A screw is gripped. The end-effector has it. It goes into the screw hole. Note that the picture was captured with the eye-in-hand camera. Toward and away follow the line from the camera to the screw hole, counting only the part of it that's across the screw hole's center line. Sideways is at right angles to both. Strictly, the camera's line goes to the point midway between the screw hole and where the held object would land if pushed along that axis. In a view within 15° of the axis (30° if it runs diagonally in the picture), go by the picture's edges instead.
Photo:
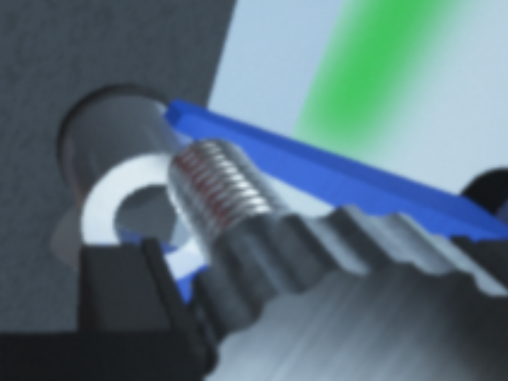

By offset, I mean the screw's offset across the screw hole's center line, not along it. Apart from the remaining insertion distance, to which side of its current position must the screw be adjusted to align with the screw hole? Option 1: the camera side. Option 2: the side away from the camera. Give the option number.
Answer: 2
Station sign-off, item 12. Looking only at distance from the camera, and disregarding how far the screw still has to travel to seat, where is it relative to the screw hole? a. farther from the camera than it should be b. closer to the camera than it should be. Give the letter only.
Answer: b
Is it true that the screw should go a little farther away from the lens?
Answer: Yes
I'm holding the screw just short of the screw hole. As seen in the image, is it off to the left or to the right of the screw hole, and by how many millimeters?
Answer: To the right, 13.0 mm
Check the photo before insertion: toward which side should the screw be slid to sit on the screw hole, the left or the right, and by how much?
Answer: The left, 13.0 mm
